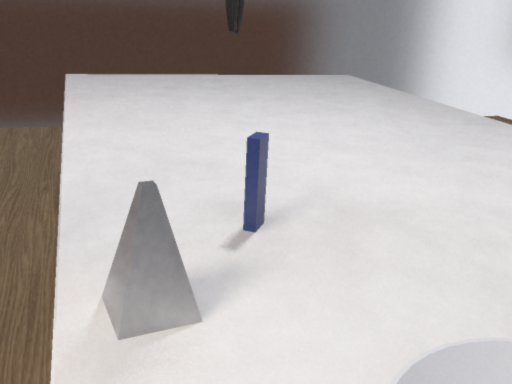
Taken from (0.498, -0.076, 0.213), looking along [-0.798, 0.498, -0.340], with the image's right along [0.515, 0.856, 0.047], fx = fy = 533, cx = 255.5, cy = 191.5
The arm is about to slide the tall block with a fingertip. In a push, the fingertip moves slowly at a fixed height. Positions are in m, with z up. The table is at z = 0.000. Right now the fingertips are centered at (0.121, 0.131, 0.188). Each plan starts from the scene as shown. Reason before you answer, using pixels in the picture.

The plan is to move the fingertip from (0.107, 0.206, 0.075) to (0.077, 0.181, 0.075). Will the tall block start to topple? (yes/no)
Center of mass: (255, 182)
Path: (292, 158) to (253, 153)
The push is 0.075 m up, and the edge of the base is 0.007 m past the center of mass.
Tipping takes table friction over about 0.1, and most tables have more.
Answer: yes

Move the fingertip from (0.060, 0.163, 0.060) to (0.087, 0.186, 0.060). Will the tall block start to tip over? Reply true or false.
Center of mass: (255, 182)
Path: (228, 165) to (262, 170)
The push is 0.060 m up, and the edge of the base is 0.006 m past the center of mass.
Tipping takes table friction over about 0.1, and most tables have more.
Answer: true
